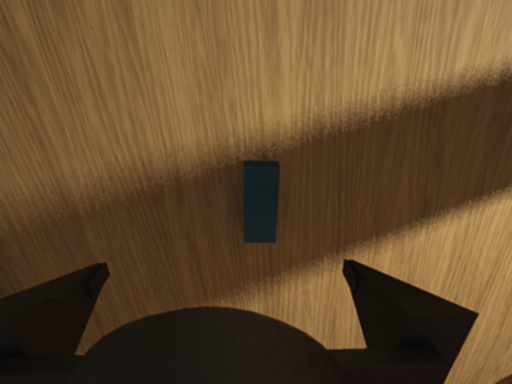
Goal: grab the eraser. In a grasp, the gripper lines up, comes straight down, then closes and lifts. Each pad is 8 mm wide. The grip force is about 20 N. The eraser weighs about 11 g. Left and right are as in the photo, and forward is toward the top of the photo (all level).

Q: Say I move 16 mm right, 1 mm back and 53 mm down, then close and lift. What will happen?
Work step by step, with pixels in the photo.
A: Open fingertips: (174, 212) and (340, 211)
Their height above the table: 9 mm
Way in: clear.
The fingers overlap it by 3 mm from their tips.
Width at the pads: 21 mm
Once gripped, the pads press on it head-on.
Weight: about 11 g
Center of mass: (260, 203), 5 mm horizontally from the middle of where it's gripped
The pads can hold that.
Answer: It's held firmly, and lifts cleanly.
